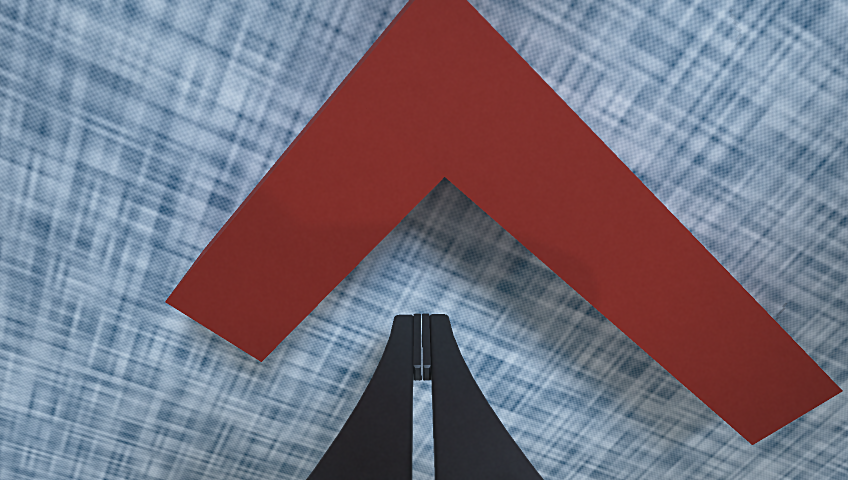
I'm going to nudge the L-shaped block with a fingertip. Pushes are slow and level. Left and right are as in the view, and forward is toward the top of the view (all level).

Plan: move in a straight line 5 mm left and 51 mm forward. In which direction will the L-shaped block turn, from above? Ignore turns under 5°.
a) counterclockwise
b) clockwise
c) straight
b
